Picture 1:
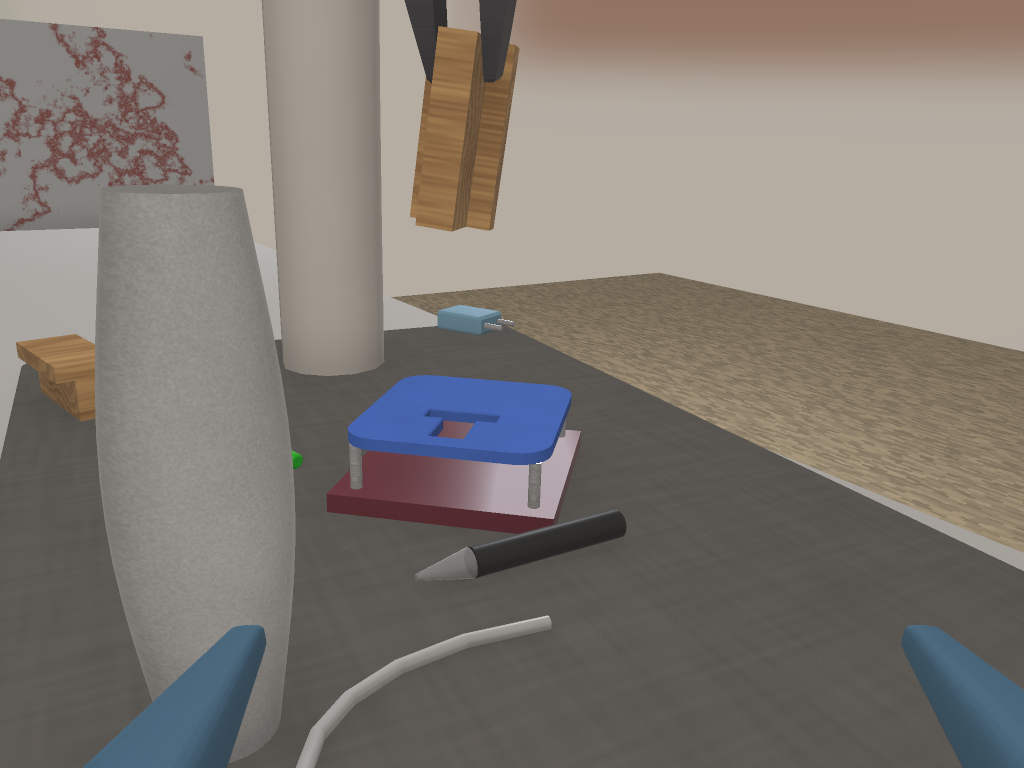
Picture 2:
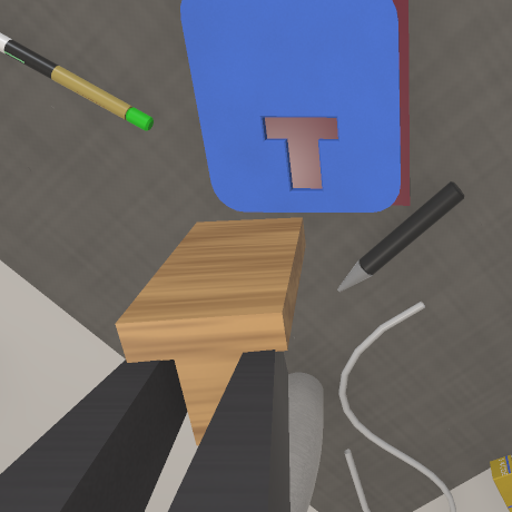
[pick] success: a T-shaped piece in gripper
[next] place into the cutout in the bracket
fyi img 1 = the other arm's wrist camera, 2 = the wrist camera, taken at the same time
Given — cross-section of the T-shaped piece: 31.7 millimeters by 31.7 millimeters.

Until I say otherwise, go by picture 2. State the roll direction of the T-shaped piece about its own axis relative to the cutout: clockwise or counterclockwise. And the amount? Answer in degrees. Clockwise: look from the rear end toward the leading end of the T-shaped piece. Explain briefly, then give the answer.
Across its leading end, its midline runs from (206, 270) to (308, 264)
Matched to the cutout, that would run from (206, 269) to (308, 265)
So it's rolled about 1° counterclockwise
=> Counterclockwise, 1°

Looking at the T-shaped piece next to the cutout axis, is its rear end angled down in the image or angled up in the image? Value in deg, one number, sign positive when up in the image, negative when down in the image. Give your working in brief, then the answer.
Leading end at (258, 267)
50 mm back along its center line: (229, 344)
If it were straight, that would be at (204, 350)
The difference has a component of 4.5 px up in the image
At about 3.62 px/mm, that's 4.5 / 3.62 = 1.2 mm
Its rear end leans asin(1.2 / 50) = 1° that way, so its leading end points down in the image
=> 1

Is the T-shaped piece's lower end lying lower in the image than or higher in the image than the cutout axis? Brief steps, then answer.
Leading end at (258, 267), cutout at (302, 155)
Gap along the axis ≈ 86.1 mm
Pushed straight in, it lands at (305, 193)
Its miss has a component of 38.2 px down in the image
Scale that way ≈ 2.2 px/mm
Offset = 38.2 / 2.2 = 17.4 mm
=> Lower

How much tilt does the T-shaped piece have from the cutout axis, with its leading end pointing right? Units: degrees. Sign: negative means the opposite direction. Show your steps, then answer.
Leading end at (258, 267)
50 mm back along its center line: (229, 344)
If it were straight, that would be at (204, 350)
The difference has a component of 25.5 px right
At about 4.2 px/mm, that's 25.5 / 4.2 = 6.1 mm
Its rear end leans asin(6.1 / 50) = 7° that way, so its leading end points left
=> -7
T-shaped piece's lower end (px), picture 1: (444, 225)
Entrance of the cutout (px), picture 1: (455, 423)
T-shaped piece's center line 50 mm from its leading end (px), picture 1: (462, 86)
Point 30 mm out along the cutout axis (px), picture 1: (456, 356)
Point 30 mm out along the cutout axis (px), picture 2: (289, 171)
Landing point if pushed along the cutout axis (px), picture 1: (444, 437)

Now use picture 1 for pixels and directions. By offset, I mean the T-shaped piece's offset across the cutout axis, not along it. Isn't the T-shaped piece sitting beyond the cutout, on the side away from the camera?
No
